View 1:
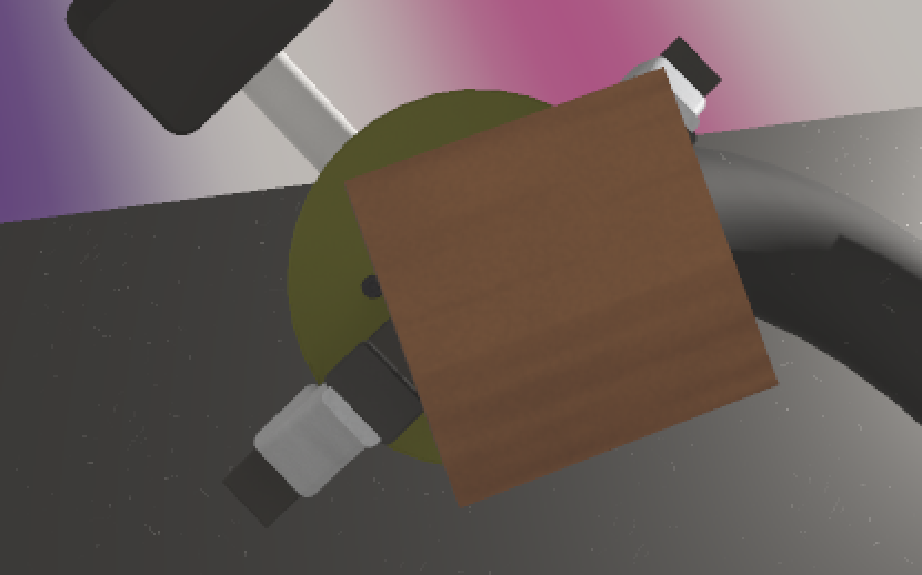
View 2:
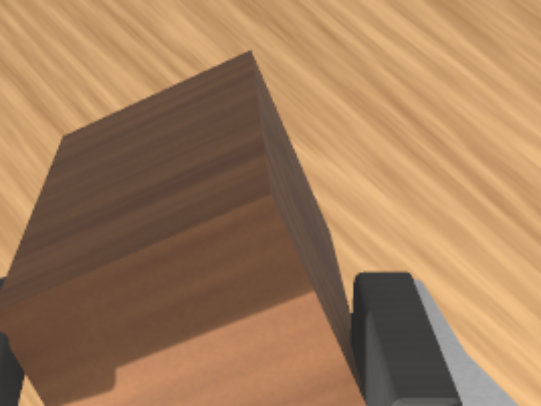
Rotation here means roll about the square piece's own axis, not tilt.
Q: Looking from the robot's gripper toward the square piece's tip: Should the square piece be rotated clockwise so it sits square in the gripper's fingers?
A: Yes
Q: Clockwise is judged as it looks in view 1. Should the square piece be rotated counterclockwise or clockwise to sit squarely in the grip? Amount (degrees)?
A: 24° counterclockwise
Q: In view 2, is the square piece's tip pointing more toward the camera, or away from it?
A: Away
